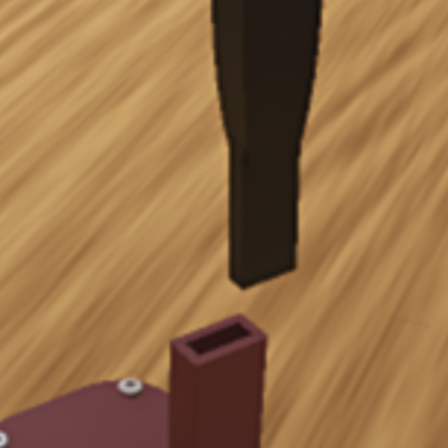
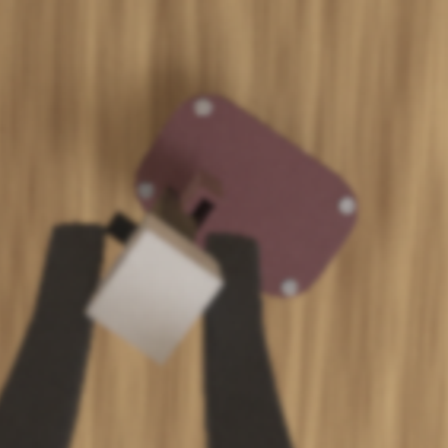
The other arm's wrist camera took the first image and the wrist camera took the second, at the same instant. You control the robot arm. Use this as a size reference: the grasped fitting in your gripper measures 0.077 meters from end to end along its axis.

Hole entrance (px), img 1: [219, 338]
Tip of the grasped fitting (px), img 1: [262, 275]
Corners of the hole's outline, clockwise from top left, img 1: [184, 343], [238, 321], [253, 334], [199, 356]
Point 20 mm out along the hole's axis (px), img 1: [224, 220]
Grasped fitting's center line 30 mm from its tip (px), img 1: [266, 71]
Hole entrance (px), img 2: [197, 218]
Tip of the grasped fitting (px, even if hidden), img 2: [161, 207]
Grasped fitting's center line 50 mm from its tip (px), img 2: [157, 254]
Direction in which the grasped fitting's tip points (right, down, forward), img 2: [-0.05, -0.07, 1.00]
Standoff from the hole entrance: 0.016 m
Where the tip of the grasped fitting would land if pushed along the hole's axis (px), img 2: [164, 195]
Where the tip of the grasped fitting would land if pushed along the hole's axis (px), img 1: [256, 371]
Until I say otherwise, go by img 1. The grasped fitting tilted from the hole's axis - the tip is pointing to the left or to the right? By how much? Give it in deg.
Right, 2.2°
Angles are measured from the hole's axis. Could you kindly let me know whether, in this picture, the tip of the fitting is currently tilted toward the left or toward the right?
The tip is tilted toward the right.
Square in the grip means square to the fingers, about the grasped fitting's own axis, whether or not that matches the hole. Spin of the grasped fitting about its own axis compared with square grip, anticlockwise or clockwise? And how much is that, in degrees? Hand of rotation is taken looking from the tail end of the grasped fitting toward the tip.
Clockwise, 31.3°
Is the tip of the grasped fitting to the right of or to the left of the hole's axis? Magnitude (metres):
Right, 0.006 m
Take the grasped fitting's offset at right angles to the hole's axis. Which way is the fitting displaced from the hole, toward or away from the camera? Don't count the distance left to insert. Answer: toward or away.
toward
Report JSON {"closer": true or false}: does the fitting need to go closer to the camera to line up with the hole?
{"closer": false}
